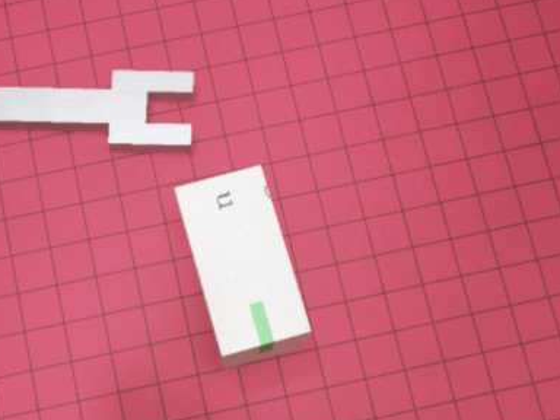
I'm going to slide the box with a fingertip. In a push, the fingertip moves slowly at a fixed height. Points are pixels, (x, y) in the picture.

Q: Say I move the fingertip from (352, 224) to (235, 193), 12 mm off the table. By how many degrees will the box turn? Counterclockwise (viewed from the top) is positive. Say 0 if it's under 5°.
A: 24
